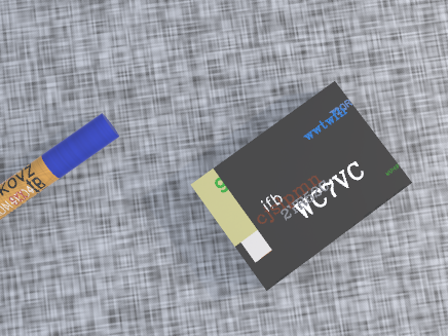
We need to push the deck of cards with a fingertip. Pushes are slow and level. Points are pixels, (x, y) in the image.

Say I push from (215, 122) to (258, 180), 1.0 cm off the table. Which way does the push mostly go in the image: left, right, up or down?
down

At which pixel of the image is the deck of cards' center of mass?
(299, 184)

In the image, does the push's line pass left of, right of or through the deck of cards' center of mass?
Left of it

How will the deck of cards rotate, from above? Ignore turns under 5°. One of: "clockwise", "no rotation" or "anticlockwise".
anticlockwise
